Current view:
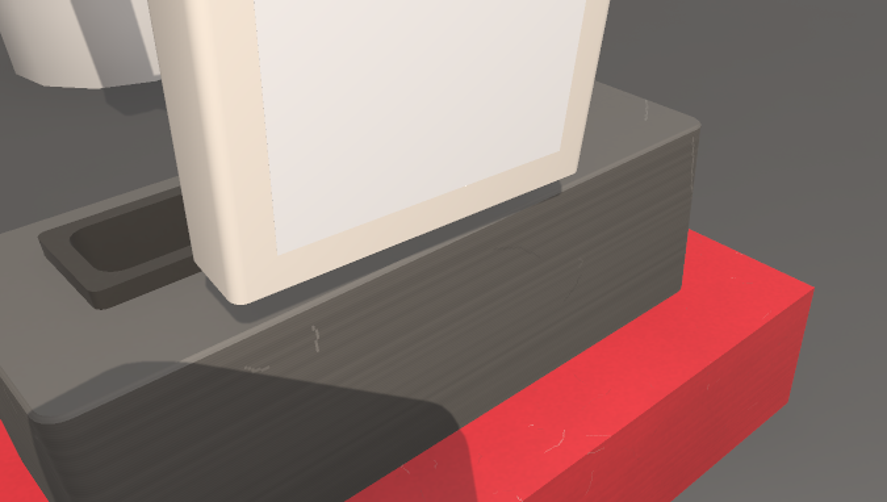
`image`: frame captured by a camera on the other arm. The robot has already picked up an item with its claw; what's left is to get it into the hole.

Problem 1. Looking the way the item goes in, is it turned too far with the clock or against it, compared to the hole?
With it
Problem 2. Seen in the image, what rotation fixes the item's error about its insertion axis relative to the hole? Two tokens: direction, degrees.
anticlockwise 2
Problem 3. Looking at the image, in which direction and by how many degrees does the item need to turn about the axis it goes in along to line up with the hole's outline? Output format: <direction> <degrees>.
counterclockwise 2
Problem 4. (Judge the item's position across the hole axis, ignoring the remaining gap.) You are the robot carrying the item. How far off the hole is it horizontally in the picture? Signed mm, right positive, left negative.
+14.3 mm
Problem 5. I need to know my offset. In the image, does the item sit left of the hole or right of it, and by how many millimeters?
Right of it, 14.3 mm
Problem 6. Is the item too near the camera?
Yes
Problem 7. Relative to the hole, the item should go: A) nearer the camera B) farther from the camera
B
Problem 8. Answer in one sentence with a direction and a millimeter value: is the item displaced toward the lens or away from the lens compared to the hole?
It is displaced 17.7 mm toward the lens.
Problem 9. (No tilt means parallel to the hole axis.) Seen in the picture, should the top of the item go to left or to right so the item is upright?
left
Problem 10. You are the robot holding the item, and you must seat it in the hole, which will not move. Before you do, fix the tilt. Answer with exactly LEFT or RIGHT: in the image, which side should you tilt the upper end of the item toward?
LEFT
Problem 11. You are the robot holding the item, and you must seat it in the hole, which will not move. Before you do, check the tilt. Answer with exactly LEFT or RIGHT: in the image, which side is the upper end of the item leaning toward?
RIGHT
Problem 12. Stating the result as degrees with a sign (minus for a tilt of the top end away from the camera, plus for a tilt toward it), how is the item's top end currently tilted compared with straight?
+8°
